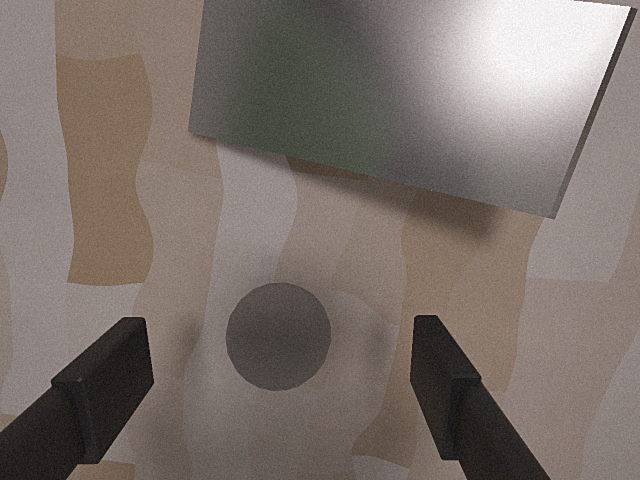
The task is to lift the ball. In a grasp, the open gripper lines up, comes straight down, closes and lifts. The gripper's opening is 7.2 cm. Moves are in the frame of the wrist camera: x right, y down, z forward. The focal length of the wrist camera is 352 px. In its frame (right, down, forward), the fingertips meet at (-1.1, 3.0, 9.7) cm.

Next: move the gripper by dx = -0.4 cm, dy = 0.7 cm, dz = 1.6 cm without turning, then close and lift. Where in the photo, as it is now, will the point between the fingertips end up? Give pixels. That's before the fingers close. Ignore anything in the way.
(275, 355)

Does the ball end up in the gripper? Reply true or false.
false

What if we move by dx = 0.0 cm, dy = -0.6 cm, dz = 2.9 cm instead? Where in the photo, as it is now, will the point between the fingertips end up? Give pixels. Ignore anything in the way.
(290, 309)

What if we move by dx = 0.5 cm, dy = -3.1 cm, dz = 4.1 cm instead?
(305, 238)

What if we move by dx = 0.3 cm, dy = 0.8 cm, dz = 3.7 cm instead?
(299, 340)

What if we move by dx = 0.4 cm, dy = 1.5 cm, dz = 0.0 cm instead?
(297, 403)

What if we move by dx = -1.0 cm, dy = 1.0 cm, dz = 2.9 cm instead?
(261, 353)

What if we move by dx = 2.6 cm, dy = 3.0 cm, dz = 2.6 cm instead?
(364, 411)

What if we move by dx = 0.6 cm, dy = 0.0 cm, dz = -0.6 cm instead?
(303, 357)
